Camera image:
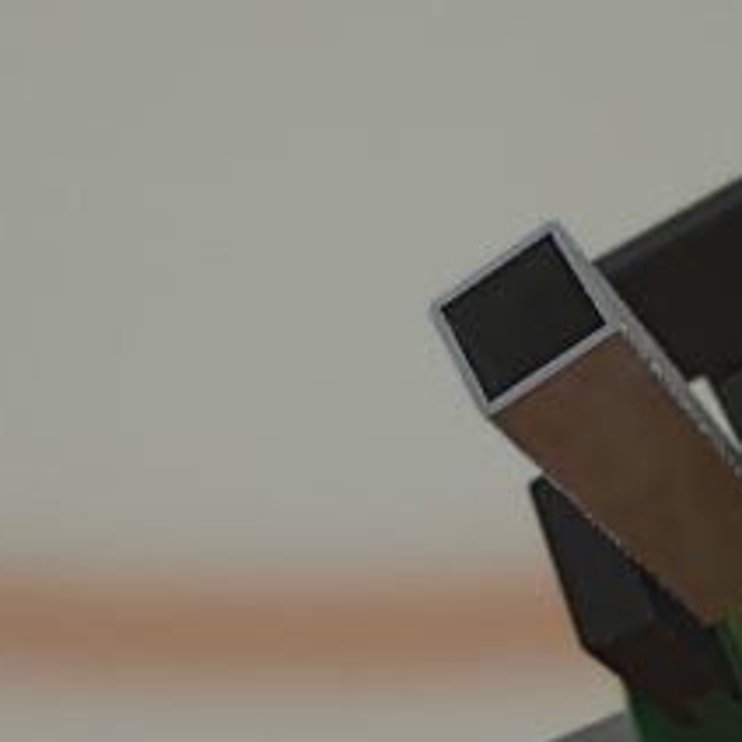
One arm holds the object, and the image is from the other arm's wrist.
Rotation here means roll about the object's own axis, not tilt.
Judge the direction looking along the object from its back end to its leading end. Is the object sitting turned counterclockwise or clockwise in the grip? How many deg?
8° clockwise

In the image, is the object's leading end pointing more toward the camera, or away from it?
toward
